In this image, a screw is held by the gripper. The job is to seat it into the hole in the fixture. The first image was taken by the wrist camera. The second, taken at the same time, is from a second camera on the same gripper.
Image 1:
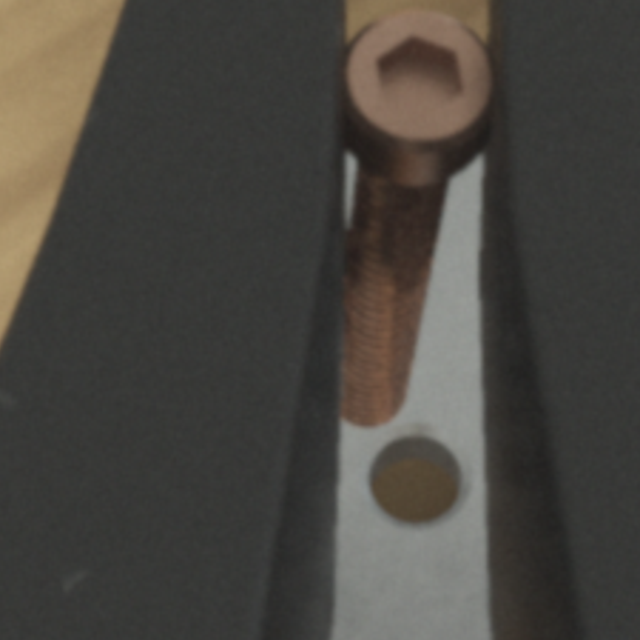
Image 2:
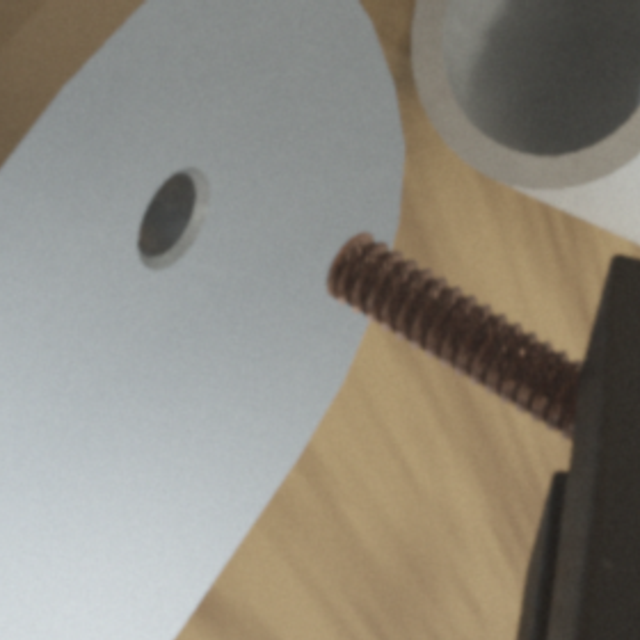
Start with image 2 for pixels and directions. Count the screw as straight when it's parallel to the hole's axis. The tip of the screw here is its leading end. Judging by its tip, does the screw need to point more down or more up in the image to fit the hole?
down

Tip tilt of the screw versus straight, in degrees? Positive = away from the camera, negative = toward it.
-2°

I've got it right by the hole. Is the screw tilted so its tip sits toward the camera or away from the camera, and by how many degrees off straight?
Tip toward the camera, 2°

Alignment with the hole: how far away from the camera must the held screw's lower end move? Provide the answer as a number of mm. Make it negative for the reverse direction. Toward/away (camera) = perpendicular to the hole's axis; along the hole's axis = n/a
1.4

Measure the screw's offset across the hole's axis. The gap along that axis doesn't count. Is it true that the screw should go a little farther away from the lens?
Yes

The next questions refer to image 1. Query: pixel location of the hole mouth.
(415, 475)

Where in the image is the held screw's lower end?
(366, 393)

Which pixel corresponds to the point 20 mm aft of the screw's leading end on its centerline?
(397, 209)

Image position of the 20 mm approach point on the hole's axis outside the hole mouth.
(421, 315)

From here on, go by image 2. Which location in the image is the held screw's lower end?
(347, 263)

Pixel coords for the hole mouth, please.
(174, 219)

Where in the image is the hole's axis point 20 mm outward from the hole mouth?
(486, 383)

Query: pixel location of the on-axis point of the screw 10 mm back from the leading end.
(505, 359)

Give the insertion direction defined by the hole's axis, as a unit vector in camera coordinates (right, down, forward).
[-0.86, -0.46, 0.21]

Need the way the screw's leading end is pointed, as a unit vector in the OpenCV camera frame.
[-0.84, -0.52, 0.18]

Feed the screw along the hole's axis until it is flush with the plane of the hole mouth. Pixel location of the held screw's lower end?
(180, 176)

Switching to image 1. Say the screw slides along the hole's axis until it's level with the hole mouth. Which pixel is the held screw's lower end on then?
(367, 472)

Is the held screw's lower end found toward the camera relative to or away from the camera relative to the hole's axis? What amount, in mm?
0.1 mm away
